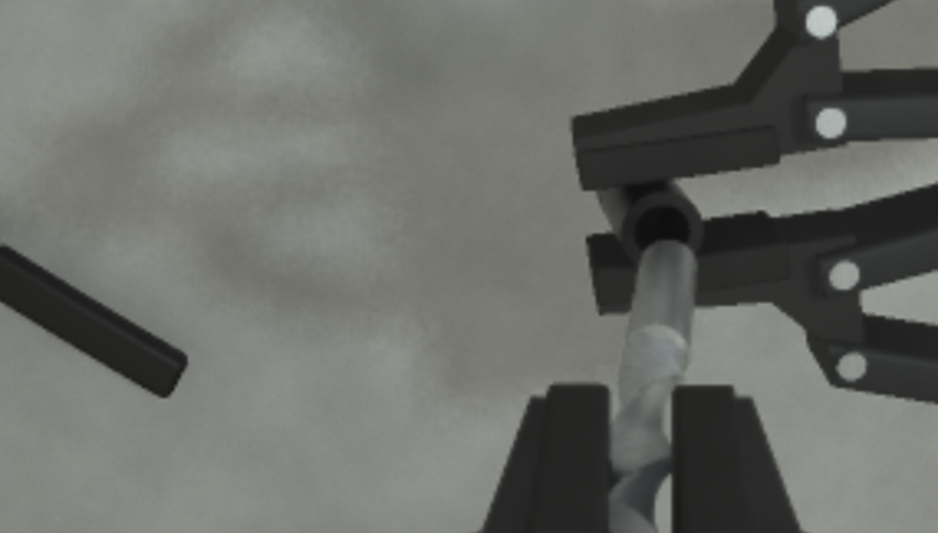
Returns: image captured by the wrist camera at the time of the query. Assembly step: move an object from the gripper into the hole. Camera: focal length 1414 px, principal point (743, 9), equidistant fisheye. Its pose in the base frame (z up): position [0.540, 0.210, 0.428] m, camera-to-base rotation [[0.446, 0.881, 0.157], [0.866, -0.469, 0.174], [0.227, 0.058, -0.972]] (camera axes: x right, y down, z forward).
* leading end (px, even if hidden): (668, 265)
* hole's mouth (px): (662, 232)
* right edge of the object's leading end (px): (691, 265)
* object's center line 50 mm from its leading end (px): (646, 424)
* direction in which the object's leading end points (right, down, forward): [0.00, -0.16, 0.99]
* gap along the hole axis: 9.7 mm
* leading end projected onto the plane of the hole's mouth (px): (656, 245)
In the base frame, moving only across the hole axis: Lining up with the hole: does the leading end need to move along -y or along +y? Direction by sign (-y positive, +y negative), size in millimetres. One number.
-1.6
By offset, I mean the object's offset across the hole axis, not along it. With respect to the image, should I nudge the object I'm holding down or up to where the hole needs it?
up
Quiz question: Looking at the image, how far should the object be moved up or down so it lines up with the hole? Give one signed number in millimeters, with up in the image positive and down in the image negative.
+1.8 mm
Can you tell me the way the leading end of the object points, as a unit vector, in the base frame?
[0.01, 0.24, -0.97]
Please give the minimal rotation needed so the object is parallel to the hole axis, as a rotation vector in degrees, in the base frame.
[-13, 4, 1]
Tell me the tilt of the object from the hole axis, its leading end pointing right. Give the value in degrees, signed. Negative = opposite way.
13
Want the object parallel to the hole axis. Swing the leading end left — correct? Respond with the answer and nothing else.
yes
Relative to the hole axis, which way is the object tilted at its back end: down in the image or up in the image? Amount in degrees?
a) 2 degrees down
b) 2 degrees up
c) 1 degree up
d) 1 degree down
a
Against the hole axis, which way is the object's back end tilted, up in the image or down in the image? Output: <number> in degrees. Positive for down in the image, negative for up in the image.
2
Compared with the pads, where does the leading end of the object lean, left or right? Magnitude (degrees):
right, 4 degrees
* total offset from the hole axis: 2.0 mm
